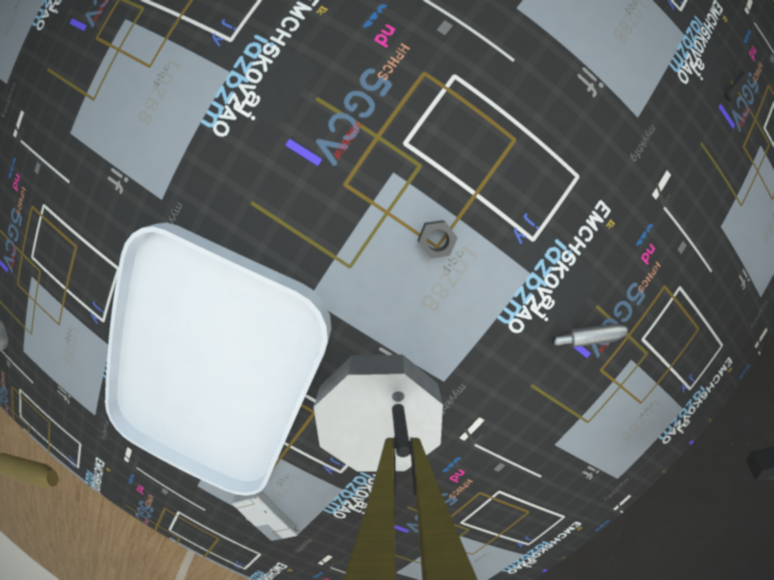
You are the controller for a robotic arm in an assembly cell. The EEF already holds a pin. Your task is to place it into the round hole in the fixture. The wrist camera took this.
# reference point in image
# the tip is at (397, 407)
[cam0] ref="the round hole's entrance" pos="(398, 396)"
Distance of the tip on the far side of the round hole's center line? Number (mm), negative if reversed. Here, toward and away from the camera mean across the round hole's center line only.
+3.2
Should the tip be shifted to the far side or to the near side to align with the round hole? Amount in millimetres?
Near side, 3.2 mm
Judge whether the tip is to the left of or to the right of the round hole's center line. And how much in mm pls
Left, 0.4 mm
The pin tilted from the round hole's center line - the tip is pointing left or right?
Left
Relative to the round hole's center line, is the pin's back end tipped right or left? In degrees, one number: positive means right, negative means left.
+3
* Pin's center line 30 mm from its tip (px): (403, 448)
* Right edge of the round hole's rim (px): (404, 396)
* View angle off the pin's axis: 37°
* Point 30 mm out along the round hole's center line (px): (399, 434)
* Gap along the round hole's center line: 5.1 mm
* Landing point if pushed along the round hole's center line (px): (397, 401)
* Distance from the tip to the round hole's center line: 3.3 mm
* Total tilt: 3°
